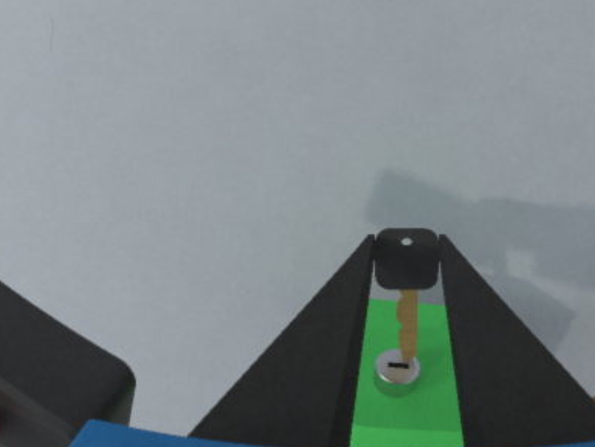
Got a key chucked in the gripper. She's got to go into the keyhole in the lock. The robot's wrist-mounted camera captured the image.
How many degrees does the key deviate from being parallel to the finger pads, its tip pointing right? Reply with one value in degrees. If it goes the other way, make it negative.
0
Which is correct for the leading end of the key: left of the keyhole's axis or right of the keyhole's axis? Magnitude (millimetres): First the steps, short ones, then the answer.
Tip at (406, 358), keyhole at (398, 365)
Gap along the axis ≈ 0.6 mm
Pushed straight in, it lands at (406, 359)
Its miss has a component of 6.8 px right
Scale that way ≈ 2.42 px/mm
Offset = 6.8 / 2.42 = 2.8 mm
So: Right, 2.8 mm
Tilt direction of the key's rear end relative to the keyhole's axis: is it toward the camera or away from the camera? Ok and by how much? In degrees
Away, 13°
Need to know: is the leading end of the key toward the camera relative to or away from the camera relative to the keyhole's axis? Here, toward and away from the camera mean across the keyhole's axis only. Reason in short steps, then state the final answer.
Tip at (406, 358), keyhole at (398, 365)
Gap along the axis ≈ 0.6 mm
Pushed straight in, it lands at (406, 359)
Its miss has a component of 7.6 px away from the camera
Scale that way ≈ 1.83 px/mm
Offset = 7.6 / 1.83 = 4.2 mm
So: Away
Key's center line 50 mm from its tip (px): (406, 247)
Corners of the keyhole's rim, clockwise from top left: (387, 362), (408, 363), (408, 368), (387, 367)
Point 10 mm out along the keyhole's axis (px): (401, 349)
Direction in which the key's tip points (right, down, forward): [0.00, 0.94, 0.33]
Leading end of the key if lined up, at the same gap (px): (398, 364)
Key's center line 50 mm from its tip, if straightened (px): (428, 266)
